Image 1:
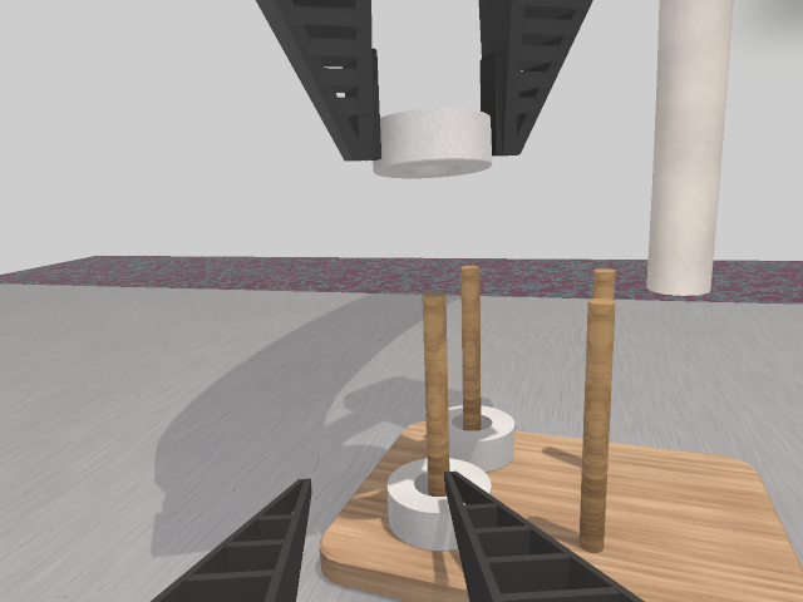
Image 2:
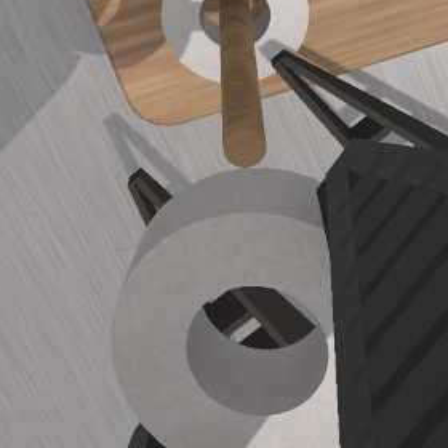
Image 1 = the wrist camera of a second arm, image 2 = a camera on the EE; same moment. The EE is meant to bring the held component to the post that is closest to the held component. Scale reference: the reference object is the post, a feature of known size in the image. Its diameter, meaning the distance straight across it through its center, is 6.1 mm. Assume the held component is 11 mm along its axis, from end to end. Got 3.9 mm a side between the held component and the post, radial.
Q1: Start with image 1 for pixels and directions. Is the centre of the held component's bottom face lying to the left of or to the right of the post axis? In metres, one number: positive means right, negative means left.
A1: 0.000
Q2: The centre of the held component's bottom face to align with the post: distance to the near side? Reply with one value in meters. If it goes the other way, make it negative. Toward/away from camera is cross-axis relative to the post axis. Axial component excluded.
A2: -0.001
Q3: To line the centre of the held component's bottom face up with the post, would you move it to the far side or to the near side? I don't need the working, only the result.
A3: far side
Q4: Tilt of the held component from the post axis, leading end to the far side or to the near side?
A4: near side
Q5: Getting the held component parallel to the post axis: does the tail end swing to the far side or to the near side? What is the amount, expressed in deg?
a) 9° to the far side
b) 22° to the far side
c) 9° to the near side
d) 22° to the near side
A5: c
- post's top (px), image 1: (434, 294)
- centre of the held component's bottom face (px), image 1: (432, 170)
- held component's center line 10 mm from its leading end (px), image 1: (430, 128)
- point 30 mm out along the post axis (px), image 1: (431, 175)
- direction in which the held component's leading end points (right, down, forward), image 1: [0.05, 1.00, 0.07]
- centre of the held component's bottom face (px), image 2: (262, 291)
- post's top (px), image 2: (244, 148)
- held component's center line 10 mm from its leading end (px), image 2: (257, 344)
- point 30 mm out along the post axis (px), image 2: (254, 279)
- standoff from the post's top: 0.031 m
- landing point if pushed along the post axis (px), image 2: (250, 152)
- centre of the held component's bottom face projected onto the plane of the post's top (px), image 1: (435, 295)
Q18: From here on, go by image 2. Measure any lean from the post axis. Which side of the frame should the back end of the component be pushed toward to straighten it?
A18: Right
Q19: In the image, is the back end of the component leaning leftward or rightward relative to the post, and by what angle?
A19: Leftward, 6°
